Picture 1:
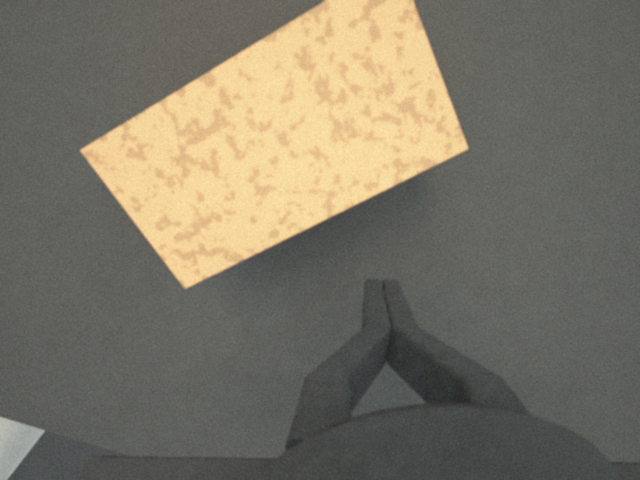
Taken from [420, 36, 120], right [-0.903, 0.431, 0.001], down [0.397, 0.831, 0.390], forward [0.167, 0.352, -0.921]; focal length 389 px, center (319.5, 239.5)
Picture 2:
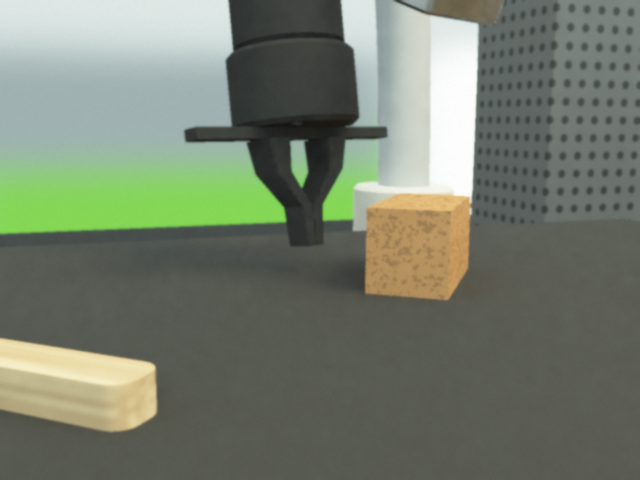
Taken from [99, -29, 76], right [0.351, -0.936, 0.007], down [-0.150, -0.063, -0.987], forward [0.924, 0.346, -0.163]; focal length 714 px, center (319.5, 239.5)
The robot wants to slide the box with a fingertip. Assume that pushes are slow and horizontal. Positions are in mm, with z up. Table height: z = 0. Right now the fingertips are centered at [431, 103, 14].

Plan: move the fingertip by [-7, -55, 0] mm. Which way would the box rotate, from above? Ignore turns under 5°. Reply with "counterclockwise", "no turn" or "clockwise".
counterclockwise
